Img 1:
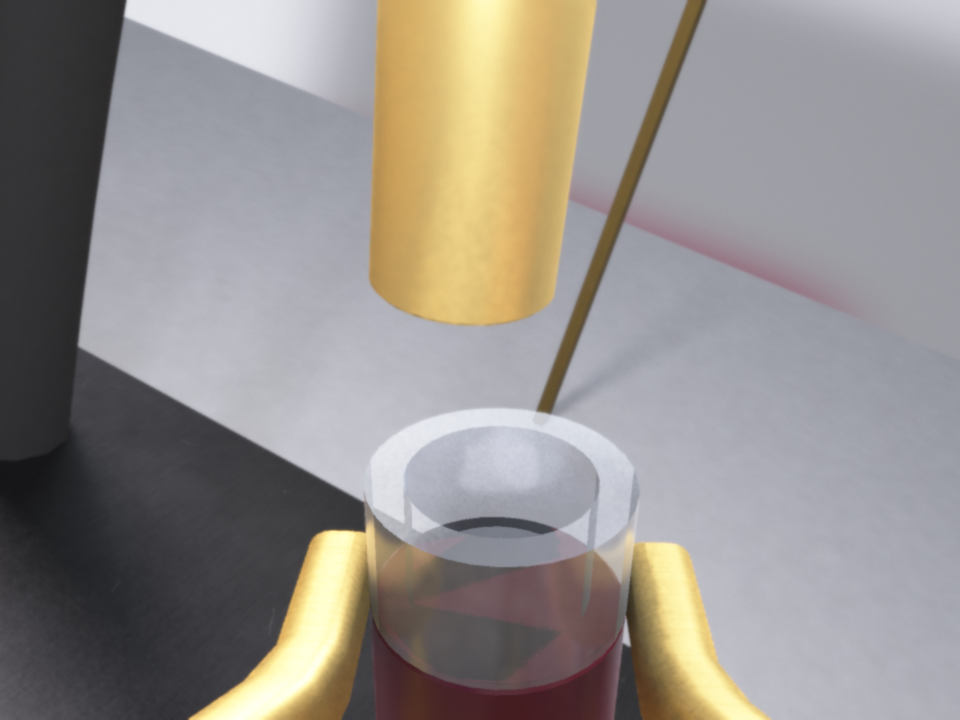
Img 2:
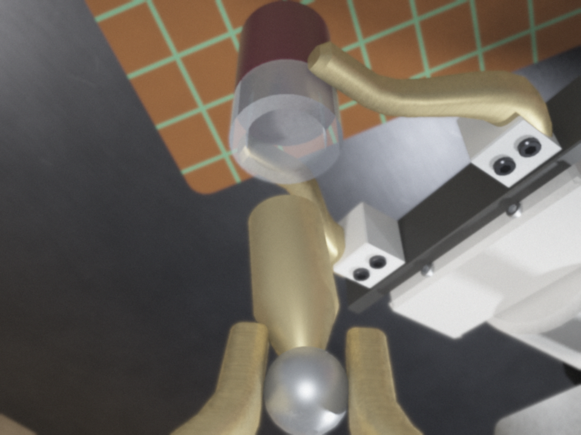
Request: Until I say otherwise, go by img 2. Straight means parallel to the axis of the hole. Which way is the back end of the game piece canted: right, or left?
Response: It's canted right.
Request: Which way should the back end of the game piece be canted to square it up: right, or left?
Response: It should be canted left.
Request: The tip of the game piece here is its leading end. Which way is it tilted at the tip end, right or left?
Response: left
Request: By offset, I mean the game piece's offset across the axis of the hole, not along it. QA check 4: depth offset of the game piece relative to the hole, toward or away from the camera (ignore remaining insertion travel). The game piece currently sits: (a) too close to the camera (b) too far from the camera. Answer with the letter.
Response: b
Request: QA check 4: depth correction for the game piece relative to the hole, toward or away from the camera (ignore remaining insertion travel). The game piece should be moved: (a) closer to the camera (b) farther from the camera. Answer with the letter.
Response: a
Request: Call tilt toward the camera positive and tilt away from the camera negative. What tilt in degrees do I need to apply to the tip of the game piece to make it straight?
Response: +2°
